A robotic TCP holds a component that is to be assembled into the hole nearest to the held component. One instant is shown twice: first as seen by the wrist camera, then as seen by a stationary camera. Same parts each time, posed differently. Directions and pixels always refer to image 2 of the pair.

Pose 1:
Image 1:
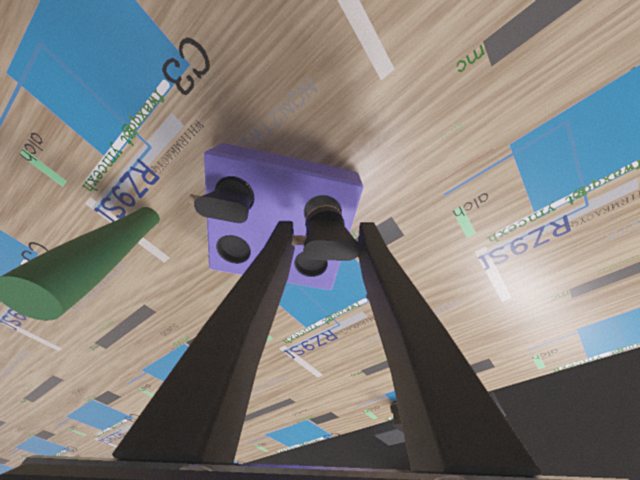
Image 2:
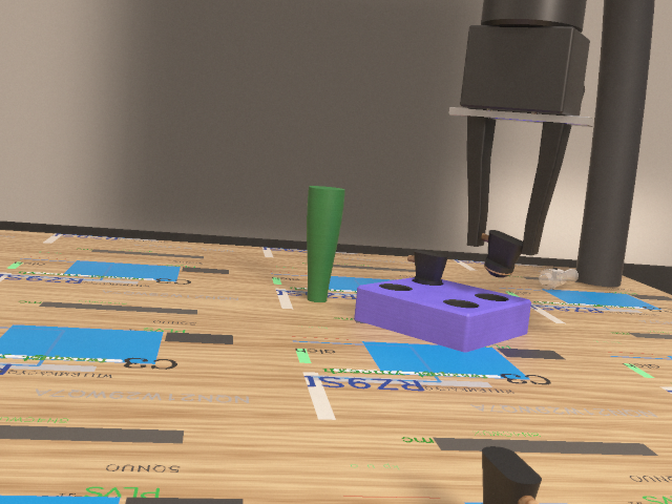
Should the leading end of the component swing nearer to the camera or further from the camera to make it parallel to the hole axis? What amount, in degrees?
12° nearer

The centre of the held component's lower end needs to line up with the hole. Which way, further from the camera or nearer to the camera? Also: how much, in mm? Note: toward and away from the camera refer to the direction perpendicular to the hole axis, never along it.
5 mm nearer

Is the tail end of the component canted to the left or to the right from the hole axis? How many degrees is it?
8° right

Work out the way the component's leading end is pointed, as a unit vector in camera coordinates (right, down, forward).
[-0.18, 0.91, 0.37]

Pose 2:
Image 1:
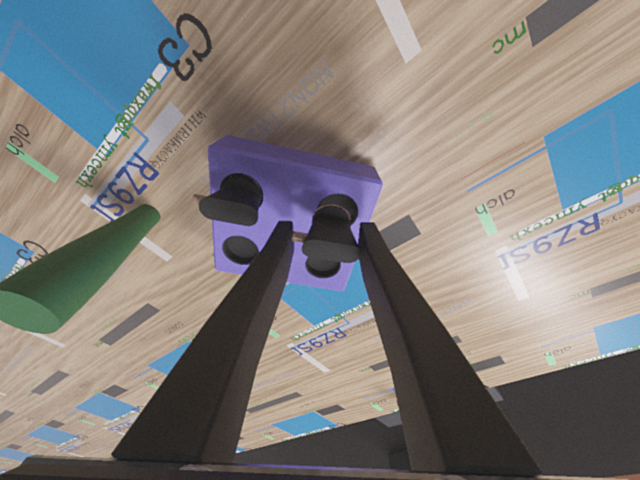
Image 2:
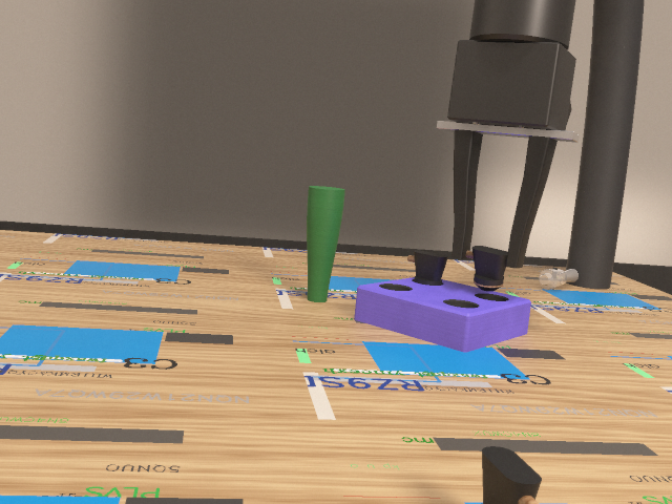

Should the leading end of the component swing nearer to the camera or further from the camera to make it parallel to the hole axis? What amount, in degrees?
8° nearer

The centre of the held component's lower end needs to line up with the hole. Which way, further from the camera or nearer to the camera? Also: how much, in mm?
2 mm nearer

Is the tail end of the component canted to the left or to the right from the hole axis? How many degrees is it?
2° left

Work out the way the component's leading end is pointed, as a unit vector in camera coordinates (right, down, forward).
[-0.03, 0.96, 0.27]

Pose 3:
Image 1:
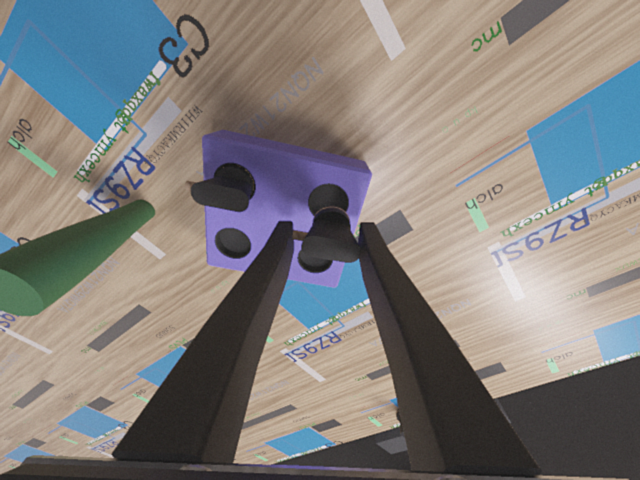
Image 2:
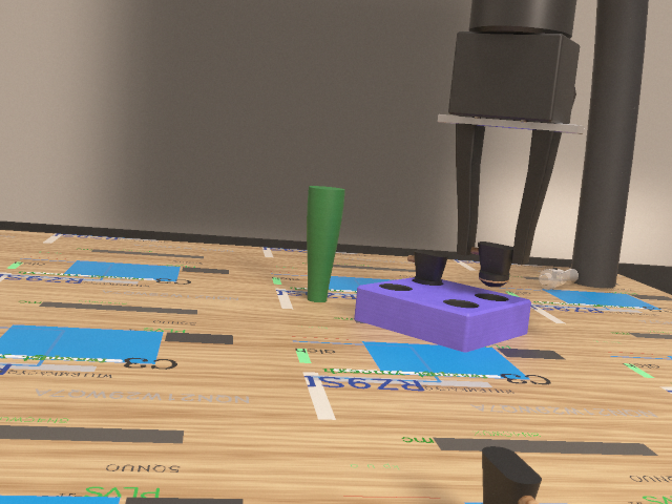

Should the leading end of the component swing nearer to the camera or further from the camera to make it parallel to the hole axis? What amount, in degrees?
4° nearer

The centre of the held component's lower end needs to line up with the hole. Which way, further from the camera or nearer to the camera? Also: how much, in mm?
7 mm further

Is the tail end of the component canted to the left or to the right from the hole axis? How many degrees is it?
2° left

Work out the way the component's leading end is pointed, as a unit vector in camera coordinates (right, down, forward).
[-0.05, 0.98, 0.21]

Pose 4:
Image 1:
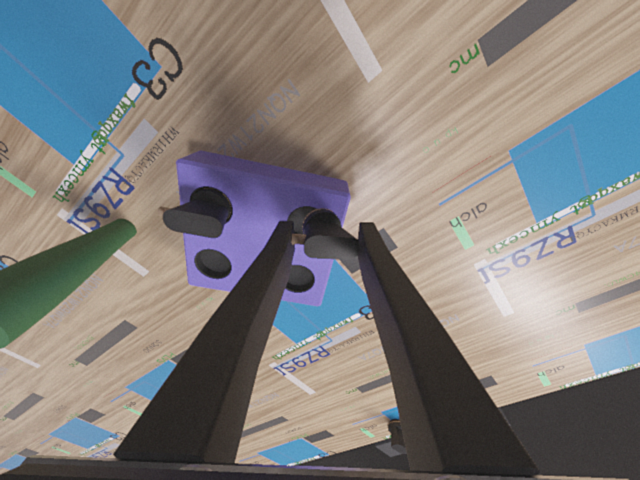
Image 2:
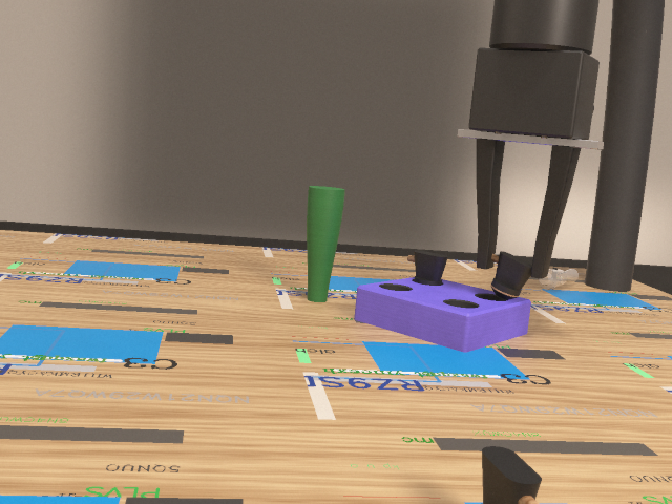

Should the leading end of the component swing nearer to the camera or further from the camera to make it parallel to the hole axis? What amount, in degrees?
4° nearer

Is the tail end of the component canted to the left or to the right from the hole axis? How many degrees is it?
15° right

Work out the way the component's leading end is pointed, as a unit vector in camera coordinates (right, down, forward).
[-0.32, 0.91, 0.26]
